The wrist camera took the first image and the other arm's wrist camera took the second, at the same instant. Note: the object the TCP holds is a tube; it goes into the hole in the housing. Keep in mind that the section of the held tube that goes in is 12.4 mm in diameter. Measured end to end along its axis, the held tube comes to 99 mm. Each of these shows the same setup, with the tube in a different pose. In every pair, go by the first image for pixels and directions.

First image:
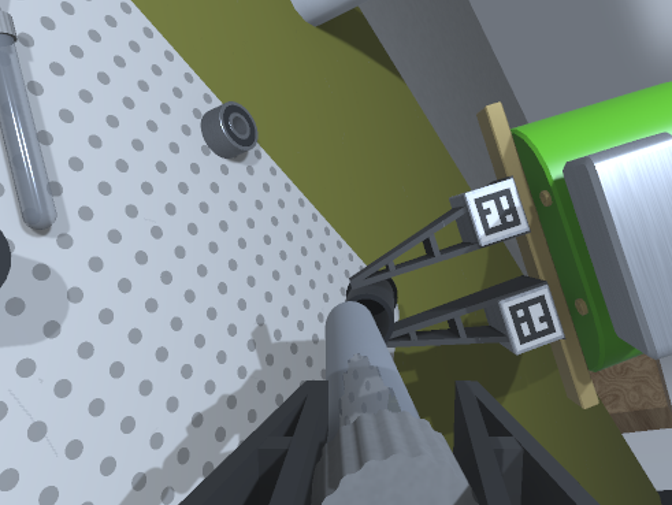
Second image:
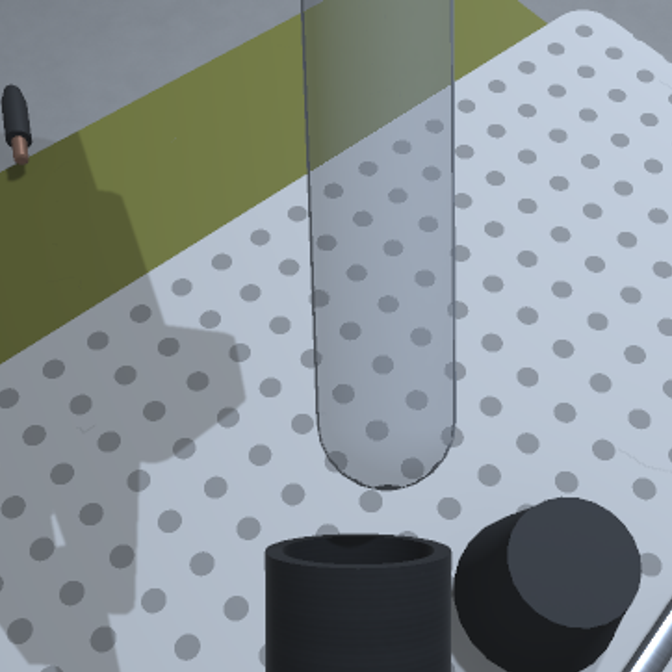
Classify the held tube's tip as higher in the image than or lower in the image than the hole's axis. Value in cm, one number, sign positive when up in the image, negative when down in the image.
0.14
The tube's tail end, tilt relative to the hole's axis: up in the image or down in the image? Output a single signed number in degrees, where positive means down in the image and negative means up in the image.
-0.5
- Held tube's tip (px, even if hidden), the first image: [348, 321]

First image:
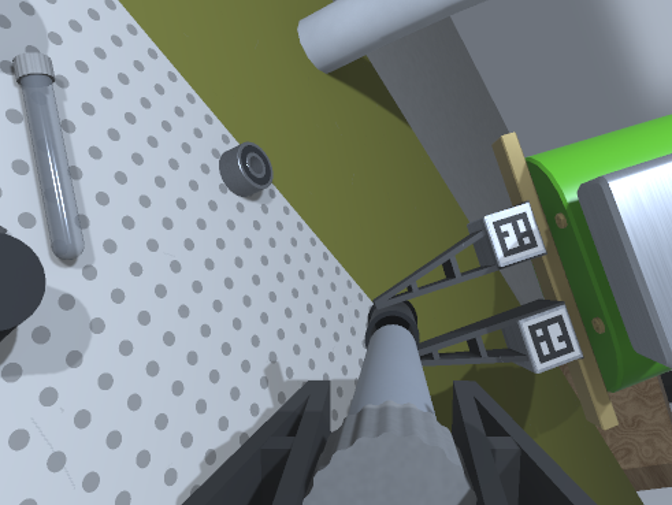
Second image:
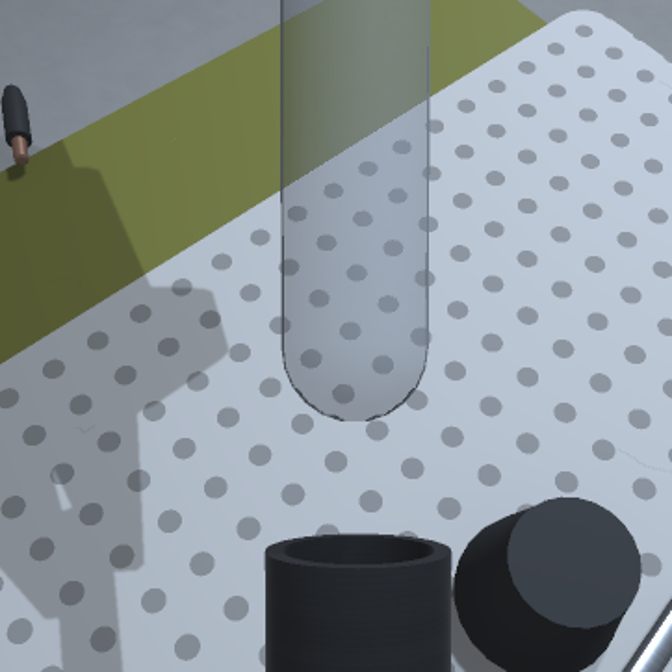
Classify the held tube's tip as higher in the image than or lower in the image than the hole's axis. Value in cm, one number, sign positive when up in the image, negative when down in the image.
-0.03
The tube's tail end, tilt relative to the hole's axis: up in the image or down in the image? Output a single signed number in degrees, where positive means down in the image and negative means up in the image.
0.0
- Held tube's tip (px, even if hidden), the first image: [392, 345]

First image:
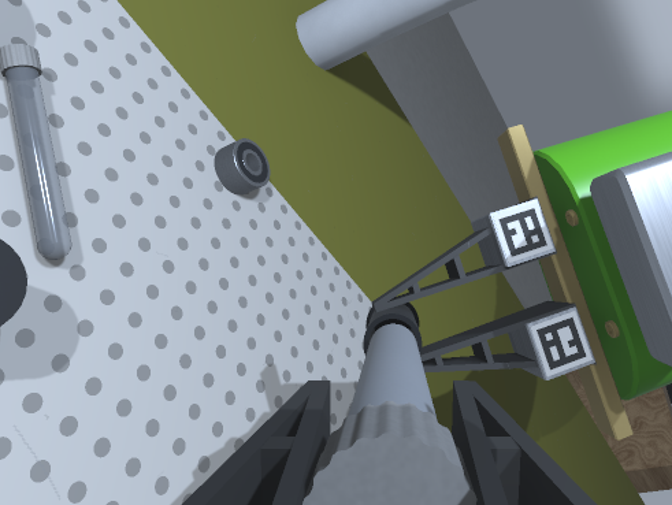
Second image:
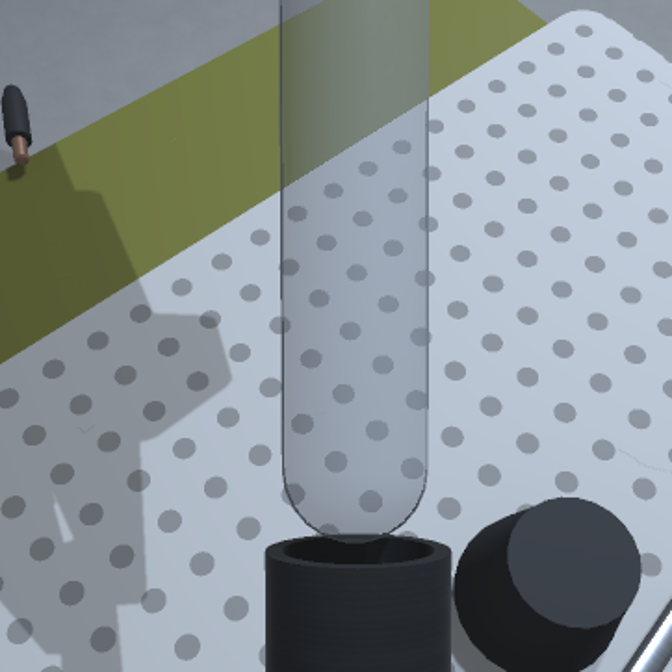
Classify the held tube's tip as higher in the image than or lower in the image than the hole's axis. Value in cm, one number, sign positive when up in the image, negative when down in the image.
-0.02
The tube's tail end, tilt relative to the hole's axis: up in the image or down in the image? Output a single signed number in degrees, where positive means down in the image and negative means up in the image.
0.2
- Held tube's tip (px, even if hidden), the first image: [393, 345]

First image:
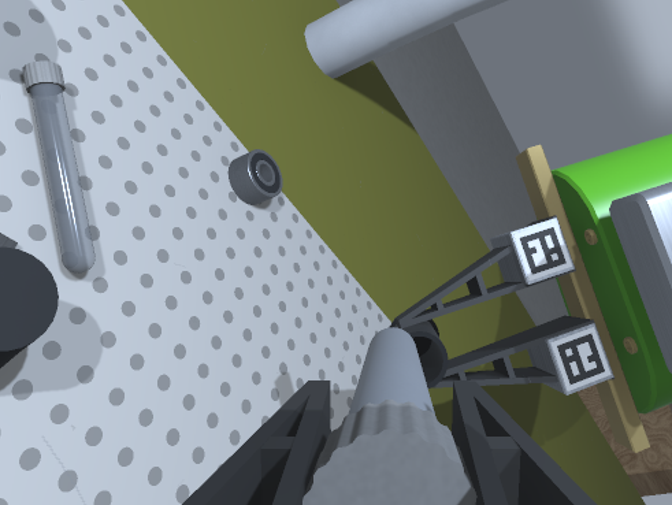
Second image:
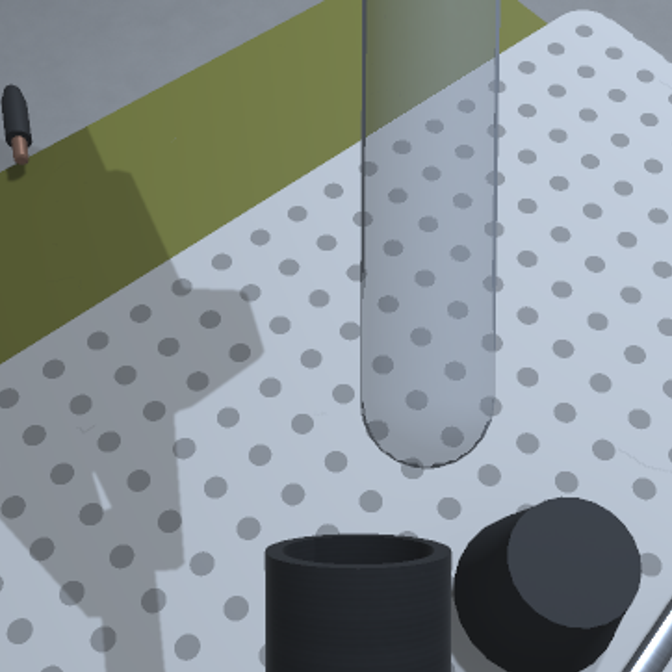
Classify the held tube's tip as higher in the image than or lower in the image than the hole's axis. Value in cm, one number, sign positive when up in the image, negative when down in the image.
0.42
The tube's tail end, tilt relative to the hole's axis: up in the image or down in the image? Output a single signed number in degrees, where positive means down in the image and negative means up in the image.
-0.4
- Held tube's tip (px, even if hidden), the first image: [392, 348]

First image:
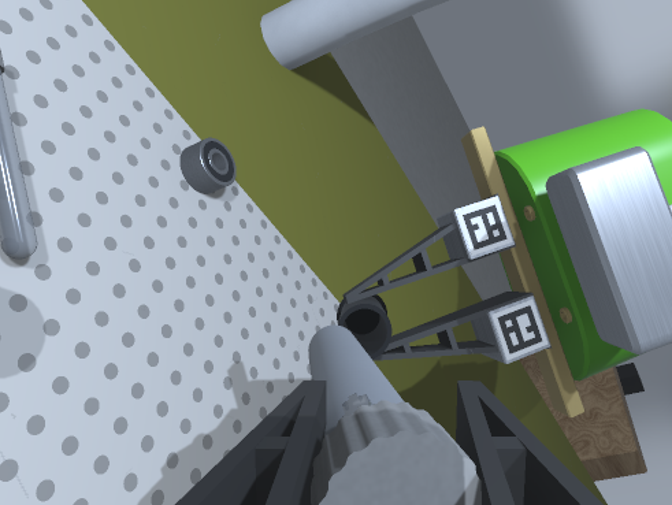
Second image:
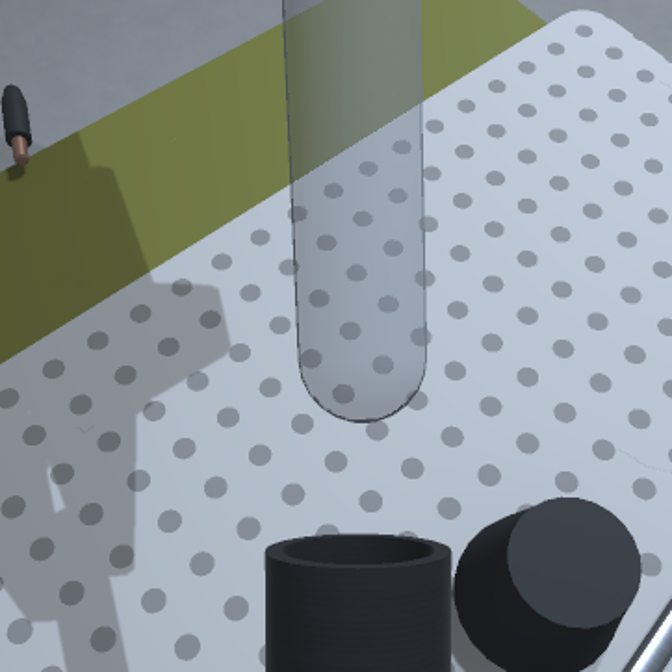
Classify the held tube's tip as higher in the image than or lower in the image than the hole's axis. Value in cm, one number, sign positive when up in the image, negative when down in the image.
-0.23
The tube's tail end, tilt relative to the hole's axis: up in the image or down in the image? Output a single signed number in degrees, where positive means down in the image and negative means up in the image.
0.0
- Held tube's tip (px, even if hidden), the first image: [331, 346]
